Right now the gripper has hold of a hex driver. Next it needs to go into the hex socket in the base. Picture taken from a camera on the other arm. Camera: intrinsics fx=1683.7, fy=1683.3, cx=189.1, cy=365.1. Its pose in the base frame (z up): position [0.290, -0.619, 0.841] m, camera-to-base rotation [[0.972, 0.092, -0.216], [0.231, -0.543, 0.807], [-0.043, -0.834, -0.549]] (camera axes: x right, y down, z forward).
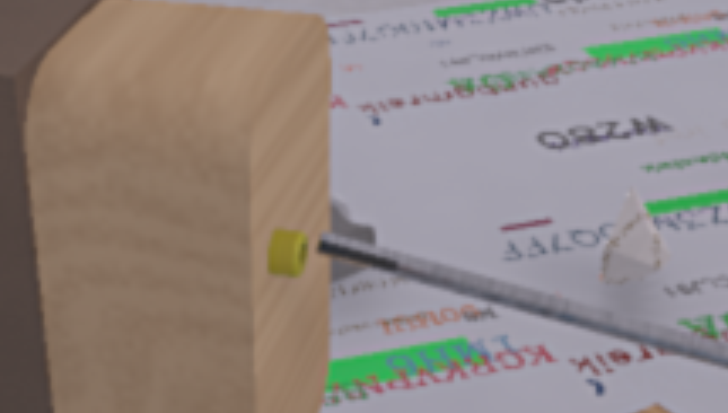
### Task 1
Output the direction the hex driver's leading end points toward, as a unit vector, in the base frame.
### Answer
[-0.97, -0.04, 0.24]
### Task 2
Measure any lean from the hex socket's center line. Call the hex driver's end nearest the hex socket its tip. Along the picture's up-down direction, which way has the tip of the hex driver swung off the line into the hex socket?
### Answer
Upward
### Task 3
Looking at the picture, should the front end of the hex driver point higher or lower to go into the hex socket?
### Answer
lower
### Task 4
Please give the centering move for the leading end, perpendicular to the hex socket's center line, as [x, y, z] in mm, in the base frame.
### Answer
[-0.4, -3.9, 0.2]
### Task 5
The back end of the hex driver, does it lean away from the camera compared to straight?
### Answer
Yes
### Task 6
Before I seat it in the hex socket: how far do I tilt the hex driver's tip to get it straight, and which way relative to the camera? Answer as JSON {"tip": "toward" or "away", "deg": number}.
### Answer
{"tip": "away", "deg": 14}
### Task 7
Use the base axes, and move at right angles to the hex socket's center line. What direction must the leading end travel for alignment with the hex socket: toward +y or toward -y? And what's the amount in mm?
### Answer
-y, 3.9 mm
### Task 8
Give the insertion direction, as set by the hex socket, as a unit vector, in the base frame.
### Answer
[-0.99, 0.10, 0.00]
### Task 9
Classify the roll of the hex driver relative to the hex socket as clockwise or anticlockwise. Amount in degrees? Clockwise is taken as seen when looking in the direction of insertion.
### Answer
Unclear from this view: probably between 41 degrees clockwise and 22 degrees anticlockwise. A closer look or another angle would help.
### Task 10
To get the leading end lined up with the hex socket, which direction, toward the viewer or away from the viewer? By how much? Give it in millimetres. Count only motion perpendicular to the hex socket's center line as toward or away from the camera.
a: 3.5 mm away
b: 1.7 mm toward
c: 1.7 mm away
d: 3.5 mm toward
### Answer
d
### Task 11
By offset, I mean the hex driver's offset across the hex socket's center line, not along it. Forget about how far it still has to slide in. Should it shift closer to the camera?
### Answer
Yes
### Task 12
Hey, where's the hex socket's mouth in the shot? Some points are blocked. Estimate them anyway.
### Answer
[302, 255]
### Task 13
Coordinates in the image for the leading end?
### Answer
[318, 242]
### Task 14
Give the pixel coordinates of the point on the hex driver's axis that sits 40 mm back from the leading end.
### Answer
[635, 330]
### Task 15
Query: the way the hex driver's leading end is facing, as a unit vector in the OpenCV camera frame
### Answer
[-0.96, -0.27, 0.05]
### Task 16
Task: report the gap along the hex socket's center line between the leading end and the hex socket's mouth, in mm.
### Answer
0.8 mm
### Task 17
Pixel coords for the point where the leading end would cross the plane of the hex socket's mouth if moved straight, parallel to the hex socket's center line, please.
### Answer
[311, 241]
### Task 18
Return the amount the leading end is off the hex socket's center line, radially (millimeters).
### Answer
4.0 mm
